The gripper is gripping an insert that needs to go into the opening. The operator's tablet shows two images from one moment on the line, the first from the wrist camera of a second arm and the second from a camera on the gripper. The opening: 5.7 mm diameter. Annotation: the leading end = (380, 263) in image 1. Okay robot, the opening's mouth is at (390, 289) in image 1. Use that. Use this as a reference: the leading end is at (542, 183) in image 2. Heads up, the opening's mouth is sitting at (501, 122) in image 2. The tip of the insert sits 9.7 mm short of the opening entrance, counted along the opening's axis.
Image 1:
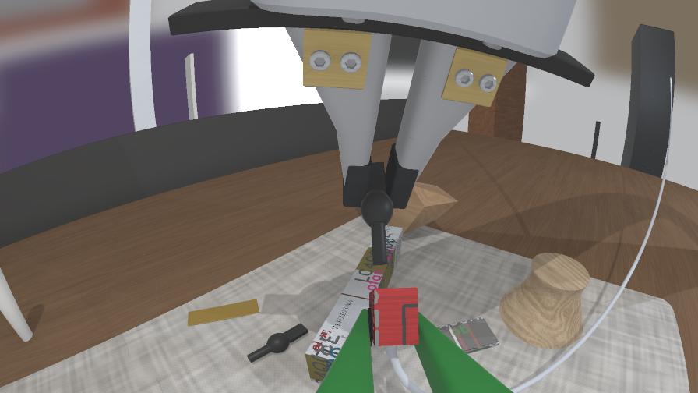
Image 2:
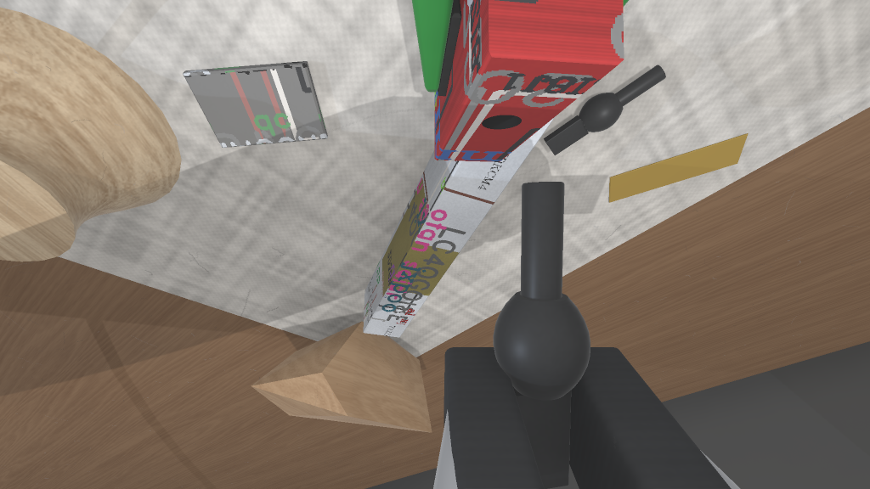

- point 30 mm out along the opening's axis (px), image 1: (388, 214)
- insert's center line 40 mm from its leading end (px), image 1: (374, 170)
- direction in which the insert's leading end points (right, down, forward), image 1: [0.02, 0.89, -0.46]
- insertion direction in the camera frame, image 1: [0.00, 0.94, -0.35]
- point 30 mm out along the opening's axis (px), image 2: (503, 328)
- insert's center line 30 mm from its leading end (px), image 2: (539, 395)
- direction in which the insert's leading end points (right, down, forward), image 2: [-0.01, -1.00, -0.10]
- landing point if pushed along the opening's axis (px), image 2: (542, 111)
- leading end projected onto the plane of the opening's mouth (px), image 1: (380, 289)

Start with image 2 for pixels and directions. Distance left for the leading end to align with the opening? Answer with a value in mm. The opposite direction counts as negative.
+5.5

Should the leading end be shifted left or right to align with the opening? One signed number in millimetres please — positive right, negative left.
-5.5

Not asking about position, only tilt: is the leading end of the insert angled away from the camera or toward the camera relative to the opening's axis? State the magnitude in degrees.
toward, 7 degrees

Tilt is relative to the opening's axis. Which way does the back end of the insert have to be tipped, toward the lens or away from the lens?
Toward the lens

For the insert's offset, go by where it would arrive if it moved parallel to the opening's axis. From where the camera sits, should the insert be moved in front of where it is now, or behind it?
behind

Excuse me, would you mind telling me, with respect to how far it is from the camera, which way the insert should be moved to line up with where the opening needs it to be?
Farther from the camera

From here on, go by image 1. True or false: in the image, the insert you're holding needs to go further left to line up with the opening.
False

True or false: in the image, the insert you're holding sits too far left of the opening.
True

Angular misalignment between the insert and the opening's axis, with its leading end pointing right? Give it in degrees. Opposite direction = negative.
+2

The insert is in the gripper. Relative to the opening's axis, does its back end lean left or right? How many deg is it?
left, 2 degrees
